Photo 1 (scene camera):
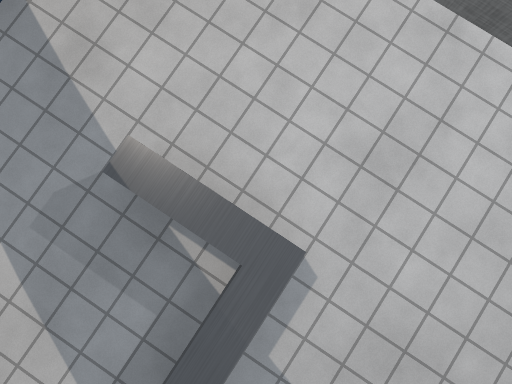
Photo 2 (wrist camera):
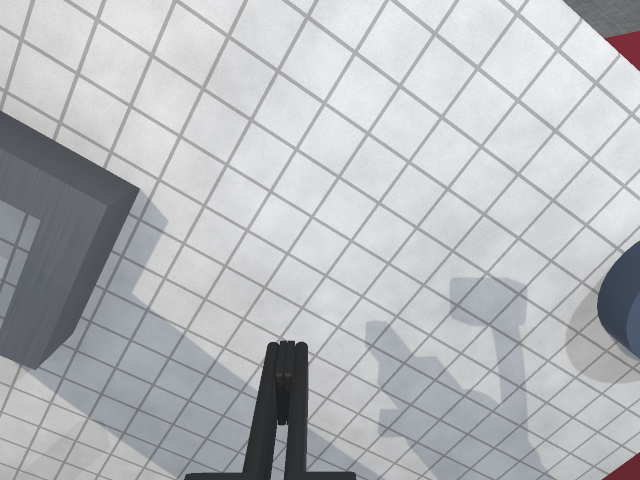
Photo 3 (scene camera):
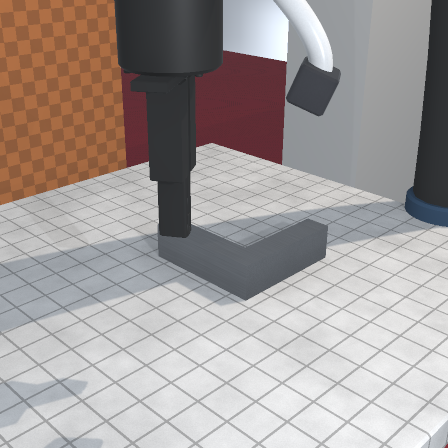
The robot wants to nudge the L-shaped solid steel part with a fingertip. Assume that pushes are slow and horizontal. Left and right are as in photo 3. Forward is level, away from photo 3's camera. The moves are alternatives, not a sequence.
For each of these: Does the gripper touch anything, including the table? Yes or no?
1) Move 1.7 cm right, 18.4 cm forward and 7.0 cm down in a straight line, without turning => No
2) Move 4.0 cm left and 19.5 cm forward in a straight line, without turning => No
